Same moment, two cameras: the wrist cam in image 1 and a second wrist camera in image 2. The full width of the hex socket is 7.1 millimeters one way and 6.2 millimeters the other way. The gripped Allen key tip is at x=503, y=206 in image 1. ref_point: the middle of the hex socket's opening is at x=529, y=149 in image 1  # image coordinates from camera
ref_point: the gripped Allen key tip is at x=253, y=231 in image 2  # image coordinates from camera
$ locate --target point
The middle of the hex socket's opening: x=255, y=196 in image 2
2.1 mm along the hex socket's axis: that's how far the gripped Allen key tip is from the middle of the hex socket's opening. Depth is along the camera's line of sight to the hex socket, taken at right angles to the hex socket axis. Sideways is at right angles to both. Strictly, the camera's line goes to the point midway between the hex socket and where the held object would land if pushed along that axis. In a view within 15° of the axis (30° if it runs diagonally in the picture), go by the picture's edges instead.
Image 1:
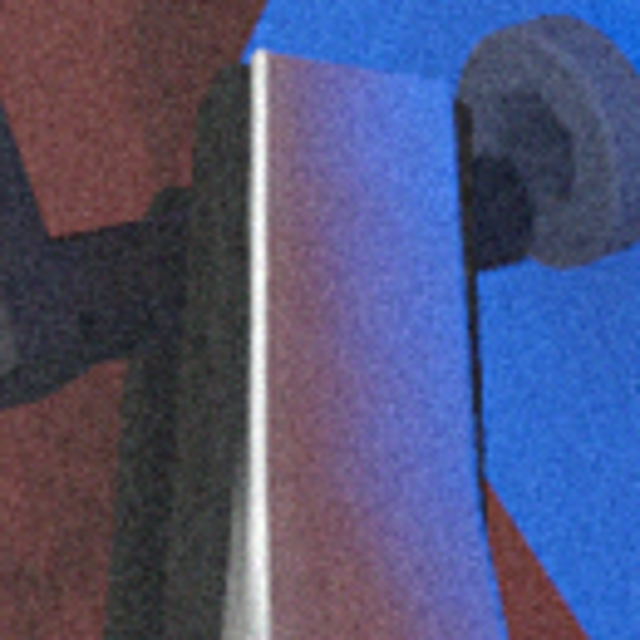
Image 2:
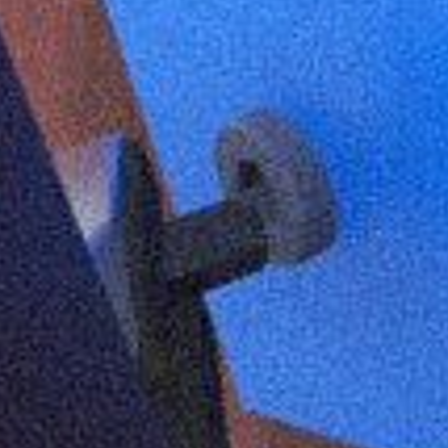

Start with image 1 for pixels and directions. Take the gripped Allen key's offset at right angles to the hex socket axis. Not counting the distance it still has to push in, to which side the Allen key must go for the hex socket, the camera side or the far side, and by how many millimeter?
To the camera side, 1.3 mm.
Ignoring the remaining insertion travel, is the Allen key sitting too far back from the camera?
Yes.
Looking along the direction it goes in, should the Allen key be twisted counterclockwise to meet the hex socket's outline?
Yes.
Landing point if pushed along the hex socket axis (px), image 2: x=272, y=221
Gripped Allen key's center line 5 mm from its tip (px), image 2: x=203, y=249
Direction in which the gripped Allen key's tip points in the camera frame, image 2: [0.90, -0.23, 0.37]
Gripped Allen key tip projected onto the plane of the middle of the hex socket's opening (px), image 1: x=531, y=196
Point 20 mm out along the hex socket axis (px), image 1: x=241, y=250
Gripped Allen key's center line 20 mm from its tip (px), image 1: x=203, y=271
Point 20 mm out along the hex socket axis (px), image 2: x=63, y=288
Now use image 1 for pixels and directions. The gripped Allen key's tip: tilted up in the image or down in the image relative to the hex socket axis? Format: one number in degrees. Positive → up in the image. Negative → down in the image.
-6
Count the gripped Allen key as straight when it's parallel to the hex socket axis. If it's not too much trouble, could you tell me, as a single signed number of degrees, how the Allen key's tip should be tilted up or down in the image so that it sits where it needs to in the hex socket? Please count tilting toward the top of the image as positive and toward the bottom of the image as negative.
+6°
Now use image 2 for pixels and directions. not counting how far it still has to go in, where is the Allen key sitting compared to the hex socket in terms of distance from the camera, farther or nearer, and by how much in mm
nearer, 1.0 mm
